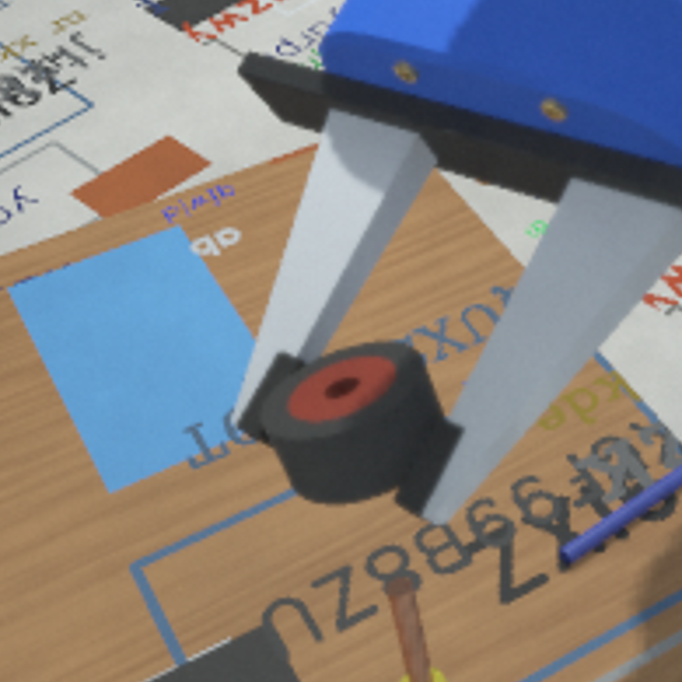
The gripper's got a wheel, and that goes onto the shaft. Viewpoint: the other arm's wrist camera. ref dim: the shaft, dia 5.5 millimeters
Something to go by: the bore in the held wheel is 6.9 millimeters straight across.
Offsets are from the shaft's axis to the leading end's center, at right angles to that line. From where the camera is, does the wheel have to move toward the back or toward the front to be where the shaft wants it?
front
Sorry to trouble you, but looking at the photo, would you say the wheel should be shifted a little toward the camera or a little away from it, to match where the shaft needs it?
toward
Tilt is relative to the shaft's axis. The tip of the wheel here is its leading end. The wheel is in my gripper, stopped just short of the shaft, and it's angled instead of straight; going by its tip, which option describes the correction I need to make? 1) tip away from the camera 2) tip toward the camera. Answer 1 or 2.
1
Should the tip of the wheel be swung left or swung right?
It should be swung left.
